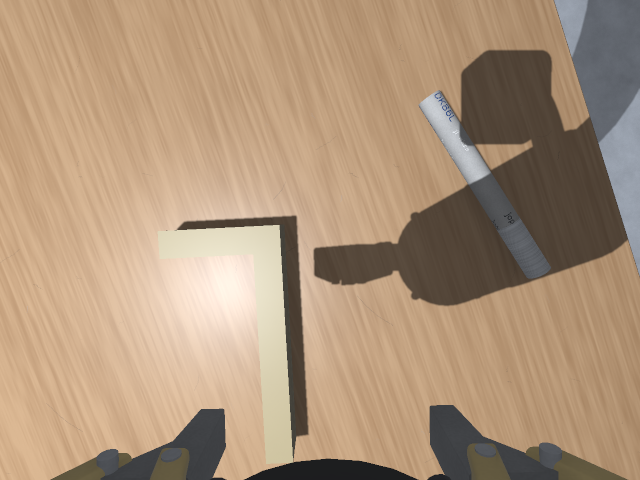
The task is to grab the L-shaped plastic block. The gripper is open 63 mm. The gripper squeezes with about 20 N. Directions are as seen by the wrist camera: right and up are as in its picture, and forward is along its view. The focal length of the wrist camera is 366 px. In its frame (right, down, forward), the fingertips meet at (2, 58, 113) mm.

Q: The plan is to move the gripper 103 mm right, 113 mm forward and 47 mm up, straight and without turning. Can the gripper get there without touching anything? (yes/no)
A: yes

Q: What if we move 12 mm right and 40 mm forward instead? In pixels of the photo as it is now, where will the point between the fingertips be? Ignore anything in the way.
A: (353, 377)

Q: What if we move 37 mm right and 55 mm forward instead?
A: (406, 366)

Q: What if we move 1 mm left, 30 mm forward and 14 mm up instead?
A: (321, 351)
